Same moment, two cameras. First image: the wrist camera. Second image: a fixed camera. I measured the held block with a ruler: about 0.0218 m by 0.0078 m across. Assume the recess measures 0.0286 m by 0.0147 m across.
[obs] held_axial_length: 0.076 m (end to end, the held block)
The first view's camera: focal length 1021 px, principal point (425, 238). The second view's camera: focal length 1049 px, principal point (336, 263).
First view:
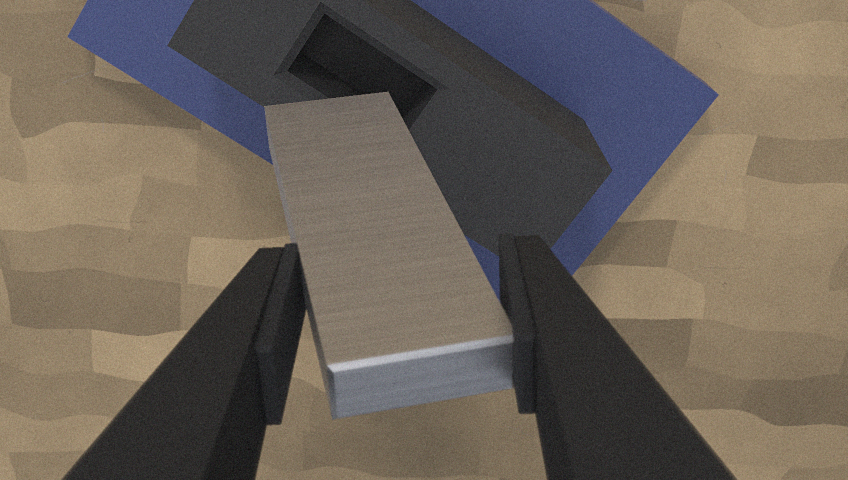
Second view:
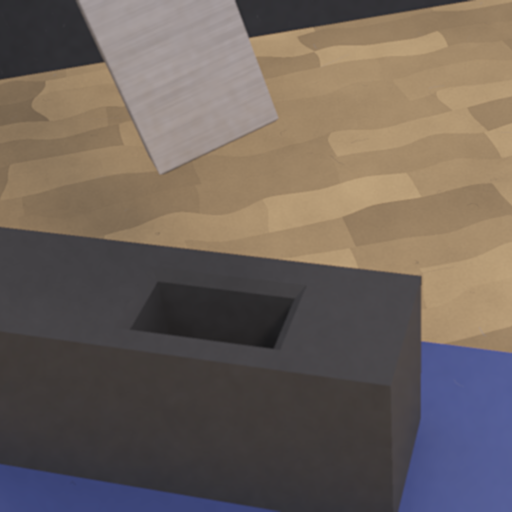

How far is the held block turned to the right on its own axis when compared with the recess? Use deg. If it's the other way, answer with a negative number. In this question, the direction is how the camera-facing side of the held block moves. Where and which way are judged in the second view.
+37
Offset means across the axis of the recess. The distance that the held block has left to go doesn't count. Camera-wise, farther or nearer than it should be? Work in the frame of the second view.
Nearer
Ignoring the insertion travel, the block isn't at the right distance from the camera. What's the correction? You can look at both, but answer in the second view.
Move it farther from the camera.
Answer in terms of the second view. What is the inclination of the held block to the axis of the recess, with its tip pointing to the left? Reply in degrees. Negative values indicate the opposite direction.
-13
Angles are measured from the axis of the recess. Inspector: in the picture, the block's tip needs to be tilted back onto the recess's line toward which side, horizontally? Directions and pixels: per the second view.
Left
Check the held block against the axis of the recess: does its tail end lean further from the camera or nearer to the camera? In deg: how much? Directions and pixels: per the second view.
further, 5 deg
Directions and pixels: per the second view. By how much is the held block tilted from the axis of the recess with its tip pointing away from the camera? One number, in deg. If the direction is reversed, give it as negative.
-5
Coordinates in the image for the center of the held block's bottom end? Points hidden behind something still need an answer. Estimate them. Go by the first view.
(328, 118)
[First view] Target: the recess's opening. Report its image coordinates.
(362, 82)
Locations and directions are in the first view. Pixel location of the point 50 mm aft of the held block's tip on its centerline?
(381, 261)
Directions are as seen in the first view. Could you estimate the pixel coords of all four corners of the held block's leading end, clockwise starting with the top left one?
(267, 107), (384, 94), (386, 128), (271, 142)
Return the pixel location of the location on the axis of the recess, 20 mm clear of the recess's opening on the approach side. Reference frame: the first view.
(357, 107)
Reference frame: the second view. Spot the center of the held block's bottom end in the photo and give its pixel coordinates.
(214, 140)
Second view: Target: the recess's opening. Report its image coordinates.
(212, 306)
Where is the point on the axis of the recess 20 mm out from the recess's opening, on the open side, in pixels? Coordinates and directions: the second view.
(198, 222)
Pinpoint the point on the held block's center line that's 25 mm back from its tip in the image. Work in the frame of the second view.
(157, 5)
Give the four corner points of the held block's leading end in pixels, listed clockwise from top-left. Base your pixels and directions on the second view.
(154, 159), (262, 108), (275, 121), (163, 174)
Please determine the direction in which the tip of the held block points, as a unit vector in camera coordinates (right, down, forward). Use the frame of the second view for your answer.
[0.29, 0.77, 0.56]
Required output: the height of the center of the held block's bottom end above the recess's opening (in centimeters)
3.77 cm
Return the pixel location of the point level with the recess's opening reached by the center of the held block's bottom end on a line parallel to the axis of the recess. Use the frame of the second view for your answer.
(238, 309)
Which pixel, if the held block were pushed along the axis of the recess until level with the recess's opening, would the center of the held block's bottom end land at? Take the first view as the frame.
(341, 68)
